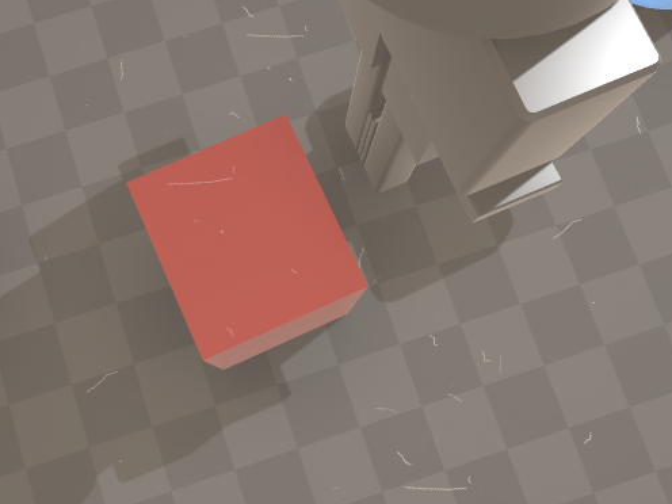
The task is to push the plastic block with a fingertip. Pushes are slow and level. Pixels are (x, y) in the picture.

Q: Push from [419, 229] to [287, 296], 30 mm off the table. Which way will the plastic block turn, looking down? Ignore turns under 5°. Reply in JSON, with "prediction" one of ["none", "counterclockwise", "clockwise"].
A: {"prediction": "clockwise"}
